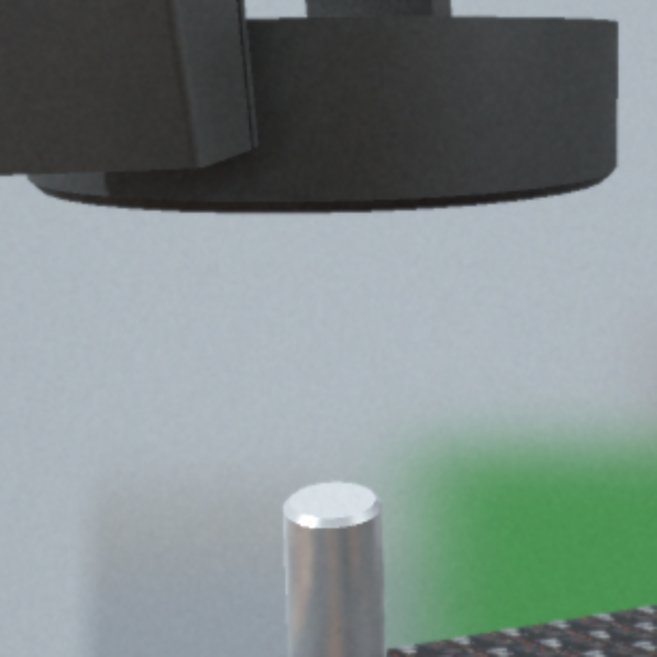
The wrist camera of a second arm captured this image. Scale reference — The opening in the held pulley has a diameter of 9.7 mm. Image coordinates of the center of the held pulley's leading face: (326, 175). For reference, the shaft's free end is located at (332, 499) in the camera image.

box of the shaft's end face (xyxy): [289, 482, 375, 518]
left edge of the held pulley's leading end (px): (37, 181)
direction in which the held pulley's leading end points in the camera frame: [0.01, 0.99, 0.11]
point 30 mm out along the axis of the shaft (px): (321, 164)
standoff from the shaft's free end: 30.2 mm
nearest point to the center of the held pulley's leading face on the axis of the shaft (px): (321, 162)
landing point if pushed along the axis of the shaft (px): (337, 544)
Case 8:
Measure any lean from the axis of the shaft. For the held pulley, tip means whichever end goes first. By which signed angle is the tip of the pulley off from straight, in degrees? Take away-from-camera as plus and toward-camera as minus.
-2°
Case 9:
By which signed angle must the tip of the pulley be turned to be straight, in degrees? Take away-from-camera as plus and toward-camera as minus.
+2°
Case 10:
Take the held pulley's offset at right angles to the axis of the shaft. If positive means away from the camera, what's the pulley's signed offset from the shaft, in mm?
-8.8 mm
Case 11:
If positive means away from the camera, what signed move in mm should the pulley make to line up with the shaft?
+8.8 mm
